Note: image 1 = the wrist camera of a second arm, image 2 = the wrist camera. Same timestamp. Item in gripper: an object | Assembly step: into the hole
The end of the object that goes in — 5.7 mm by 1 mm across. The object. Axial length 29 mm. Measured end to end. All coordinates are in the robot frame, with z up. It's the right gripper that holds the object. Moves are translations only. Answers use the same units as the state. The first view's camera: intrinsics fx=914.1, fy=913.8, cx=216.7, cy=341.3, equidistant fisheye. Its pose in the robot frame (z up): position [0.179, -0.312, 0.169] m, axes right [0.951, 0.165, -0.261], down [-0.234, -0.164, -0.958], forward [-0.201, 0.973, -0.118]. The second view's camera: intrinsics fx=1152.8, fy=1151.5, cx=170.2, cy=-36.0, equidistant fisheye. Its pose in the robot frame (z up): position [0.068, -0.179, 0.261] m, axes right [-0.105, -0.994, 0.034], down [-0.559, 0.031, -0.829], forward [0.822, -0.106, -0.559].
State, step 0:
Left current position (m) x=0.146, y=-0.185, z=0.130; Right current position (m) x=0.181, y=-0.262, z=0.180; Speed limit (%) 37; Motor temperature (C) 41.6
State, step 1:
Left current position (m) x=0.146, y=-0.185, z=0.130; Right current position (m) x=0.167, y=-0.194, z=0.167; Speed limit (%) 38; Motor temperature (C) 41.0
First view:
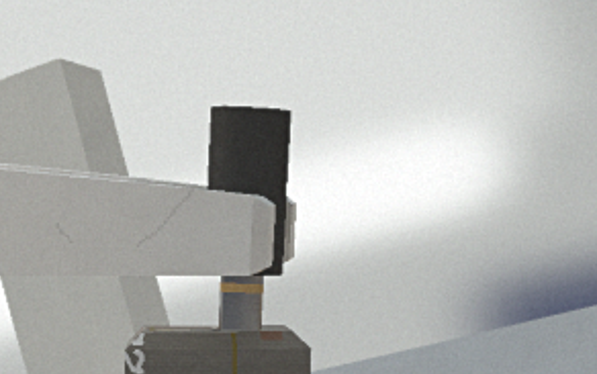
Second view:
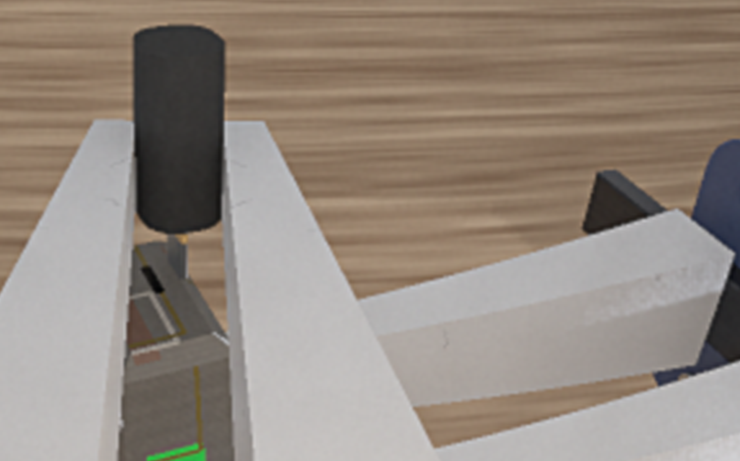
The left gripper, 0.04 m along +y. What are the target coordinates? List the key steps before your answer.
Now at x=0.146, y=-0.185, z=0.130
Move by x=0.000, y=0.040, z=0.000
x: 0.146 + 0.000 = 0.146
y: -0.185 + 0.040 = -0.145
z: 0.130 + 0.000 = 0.130
Answer: x=0.146, y=-0.145, z=0.130
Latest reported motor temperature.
41.0 C
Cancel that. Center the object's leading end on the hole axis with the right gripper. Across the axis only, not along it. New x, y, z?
x=0.166, y=-0.191, z=0.167
